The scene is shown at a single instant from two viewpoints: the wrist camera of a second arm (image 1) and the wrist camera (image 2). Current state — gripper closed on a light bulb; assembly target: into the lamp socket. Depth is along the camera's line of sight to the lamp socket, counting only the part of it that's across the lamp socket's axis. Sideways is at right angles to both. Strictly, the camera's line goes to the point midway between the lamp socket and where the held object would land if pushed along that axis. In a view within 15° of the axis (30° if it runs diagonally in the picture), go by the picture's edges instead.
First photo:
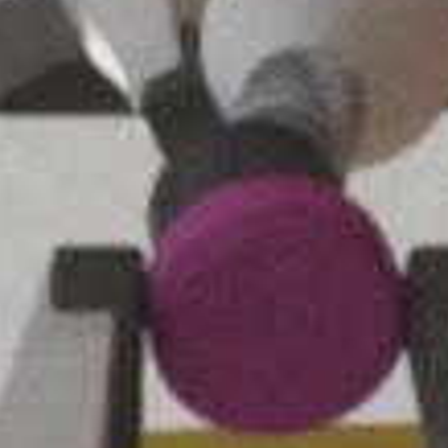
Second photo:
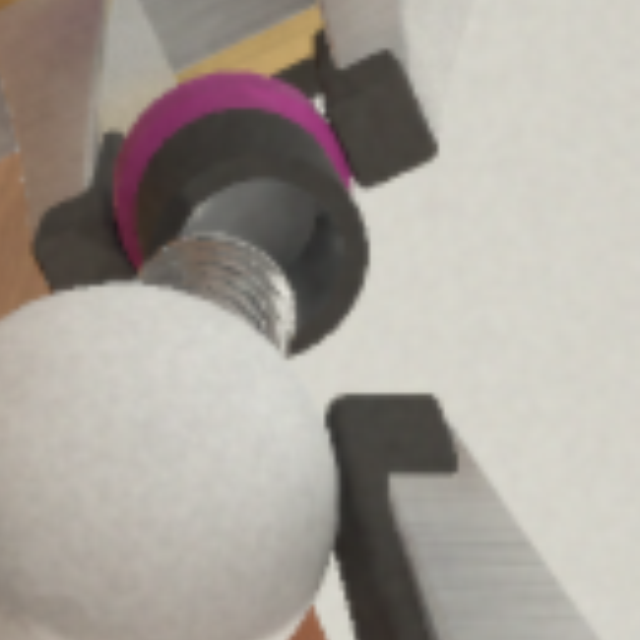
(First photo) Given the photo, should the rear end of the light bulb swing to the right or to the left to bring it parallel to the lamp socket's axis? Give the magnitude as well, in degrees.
left, 19.1°

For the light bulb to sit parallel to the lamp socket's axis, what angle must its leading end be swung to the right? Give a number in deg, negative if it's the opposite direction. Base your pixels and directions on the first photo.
19.1

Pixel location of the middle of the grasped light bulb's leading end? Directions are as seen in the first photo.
(280, 162)

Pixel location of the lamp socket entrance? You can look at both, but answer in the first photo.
(246, 212)

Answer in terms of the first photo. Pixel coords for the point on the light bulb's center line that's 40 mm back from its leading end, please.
(343, 17)

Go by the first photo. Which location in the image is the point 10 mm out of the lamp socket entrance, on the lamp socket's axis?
(233, 171)

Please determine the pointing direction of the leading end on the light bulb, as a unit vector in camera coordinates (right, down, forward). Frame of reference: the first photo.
[-0.24, 0.51, -0.82]

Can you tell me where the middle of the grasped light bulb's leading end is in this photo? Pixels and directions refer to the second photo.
(214, 307)

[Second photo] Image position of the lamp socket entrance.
(258, 261)

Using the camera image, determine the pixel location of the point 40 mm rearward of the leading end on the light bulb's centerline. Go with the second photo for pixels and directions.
(86, 564)

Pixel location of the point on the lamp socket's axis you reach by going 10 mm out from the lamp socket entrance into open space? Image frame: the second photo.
(274, 302)

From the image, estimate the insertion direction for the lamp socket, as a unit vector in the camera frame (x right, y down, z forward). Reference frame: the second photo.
[0.00, -0.45, 0.89]

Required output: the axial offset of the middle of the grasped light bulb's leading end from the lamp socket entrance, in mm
8.6 mm

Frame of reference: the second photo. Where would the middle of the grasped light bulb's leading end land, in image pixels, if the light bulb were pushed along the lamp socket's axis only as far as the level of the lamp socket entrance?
(203, 272)

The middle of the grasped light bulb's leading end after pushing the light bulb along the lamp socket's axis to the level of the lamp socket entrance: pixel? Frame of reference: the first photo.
(293, 198)
